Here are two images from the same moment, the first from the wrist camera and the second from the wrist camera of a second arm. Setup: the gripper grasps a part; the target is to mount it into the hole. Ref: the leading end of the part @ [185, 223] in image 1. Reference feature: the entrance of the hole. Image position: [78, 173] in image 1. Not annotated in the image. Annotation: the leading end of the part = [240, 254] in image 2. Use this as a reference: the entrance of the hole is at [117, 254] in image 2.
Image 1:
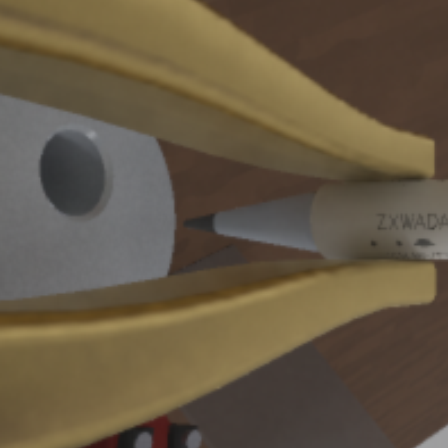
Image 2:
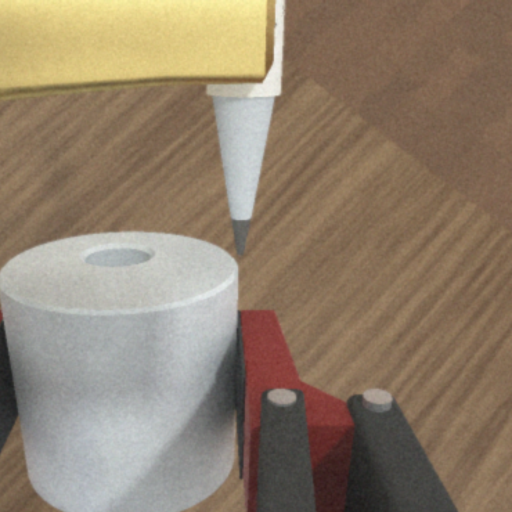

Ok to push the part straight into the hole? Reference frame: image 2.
Not yet. Shift the part 26 mm left and 5 mm away from the camera. Then push it straight in.
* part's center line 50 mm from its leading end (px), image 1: [425, 219]
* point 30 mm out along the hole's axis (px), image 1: [232, 167]
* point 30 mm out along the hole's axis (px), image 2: [107, 106]
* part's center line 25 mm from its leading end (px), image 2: [242, 128]
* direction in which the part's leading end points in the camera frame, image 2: [0.00, 0.89, 0.45]
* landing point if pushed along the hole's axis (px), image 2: [240, 260]
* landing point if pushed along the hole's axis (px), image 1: [179, 223]
